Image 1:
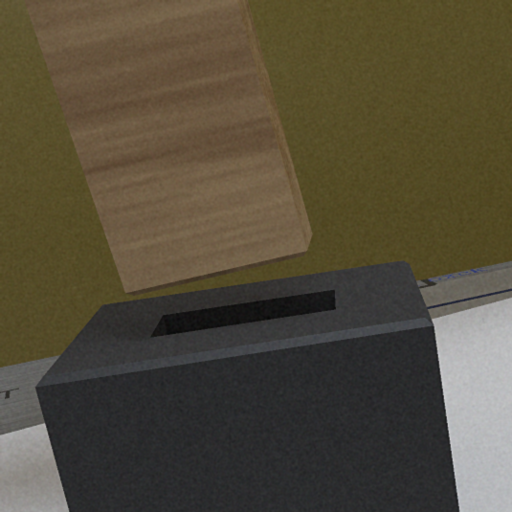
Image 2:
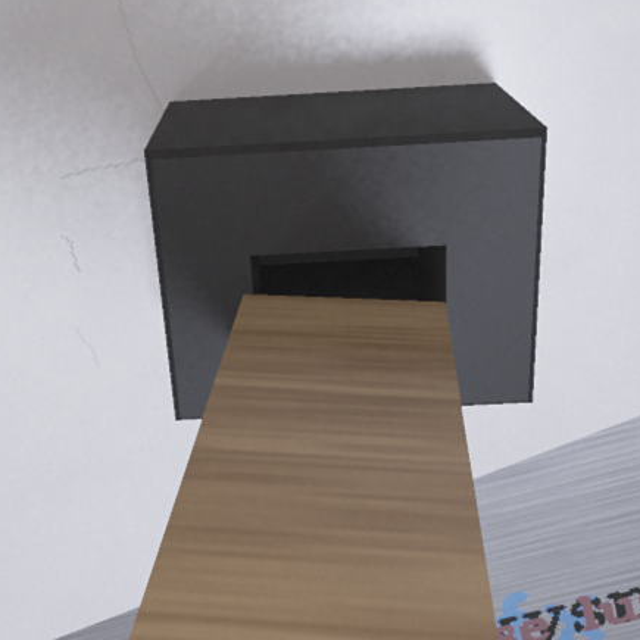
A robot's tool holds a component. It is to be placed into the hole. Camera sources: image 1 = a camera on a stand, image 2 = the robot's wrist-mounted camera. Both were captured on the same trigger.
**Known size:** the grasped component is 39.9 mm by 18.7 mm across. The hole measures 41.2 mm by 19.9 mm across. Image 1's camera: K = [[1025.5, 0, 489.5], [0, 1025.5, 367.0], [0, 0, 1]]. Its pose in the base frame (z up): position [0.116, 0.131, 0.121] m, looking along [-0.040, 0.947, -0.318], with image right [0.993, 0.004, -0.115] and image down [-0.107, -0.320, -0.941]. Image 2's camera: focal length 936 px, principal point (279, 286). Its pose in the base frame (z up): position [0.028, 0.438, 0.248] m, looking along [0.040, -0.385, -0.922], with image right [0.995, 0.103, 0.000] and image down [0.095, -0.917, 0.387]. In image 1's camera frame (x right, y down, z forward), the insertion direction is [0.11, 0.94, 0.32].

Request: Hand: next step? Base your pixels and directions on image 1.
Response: Tilt the component's tail end 6° to the right, pivoting on its tip. Roll it 3° anticlockwise, as seen from its tail end. Move the component 2.9 mm to the right and 4.1 mm further from the camera. Then slide it straight in.
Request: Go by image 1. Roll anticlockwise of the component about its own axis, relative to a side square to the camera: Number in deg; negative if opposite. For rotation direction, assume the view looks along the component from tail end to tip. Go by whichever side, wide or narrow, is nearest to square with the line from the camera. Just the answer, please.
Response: -11
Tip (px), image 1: (224, 267)
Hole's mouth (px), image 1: (246, 312)
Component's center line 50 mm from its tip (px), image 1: (153, 39)
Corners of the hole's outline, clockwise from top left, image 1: (162, 315), (334, 289), (335, 309), (149, 337)
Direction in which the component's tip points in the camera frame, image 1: [0.21, 0.92, 0.33]
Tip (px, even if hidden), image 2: (342, 337)
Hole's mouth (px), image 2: (349, 294)
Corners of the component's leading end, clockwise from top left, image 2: (250, 297), (438, 305), (432, 377), (251, 368)
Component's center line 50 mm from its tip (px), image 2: (330, 480)
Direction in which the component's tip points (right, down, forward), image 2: [0.10, -0.39, 0.91]
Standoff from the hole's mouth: 12.0 mm
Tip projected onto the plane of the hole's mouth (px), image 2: (338, 313)
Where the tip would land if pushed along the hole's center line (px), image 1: (234, 318)
